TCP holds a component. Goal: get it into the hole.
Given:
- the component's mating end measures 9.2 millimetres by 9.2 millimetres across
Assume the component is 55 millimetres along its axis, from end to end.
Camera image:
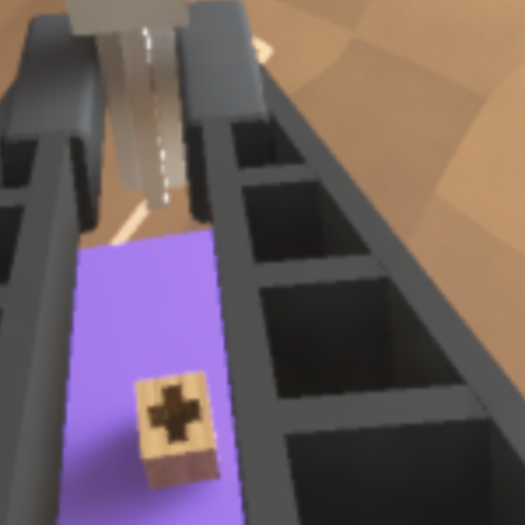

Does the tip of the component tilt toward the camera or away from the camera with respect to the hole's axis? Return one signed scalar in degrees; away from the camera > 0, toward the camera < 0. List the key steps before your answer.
If it were straight, the component would be seen about 31° from end-on
It's seen about 33° from end-on
Its upper end leans 33 - 31 = 2° away from the camera, so its tip points toward the camera
Answer: -2

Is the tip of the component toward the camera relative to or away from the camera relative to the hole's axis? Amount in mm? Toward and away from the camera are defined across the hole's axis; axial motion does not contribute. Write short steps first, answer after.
Tip at (155, 179), hole at (174, 413)
Gap along the axis ≈ 88.5 mm
Pushed straight in, it lands at (201, 427)
Its miss has a component of 20.0 px toward the camera
Scale that way ≈ 5.59 px/mm
Offset = 20.0 / 5.59 = 3.6 mm
Answer: Toward, 3.6 mm

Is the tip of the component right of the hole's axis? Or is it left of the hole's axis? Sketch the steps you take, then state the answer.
Tip at (155, 179), hole at (174, 413)
Gap along the axis ≈ 88.5 mm
Pushed straight in, it lands at (201, 427)
Its miss has a component of 24.1 px right
Scale that way ≈ 5.22 px/mm
Offset = 24.1 / 5.22 = 4.6 mm
Answer: Right

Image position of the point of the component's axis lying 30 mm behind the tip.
(136, 37)

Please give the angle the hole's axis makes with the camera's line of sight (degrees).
21 deg

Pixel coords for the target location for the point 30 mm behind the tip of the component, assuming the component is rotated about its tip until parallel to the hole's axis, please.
(130, 43)
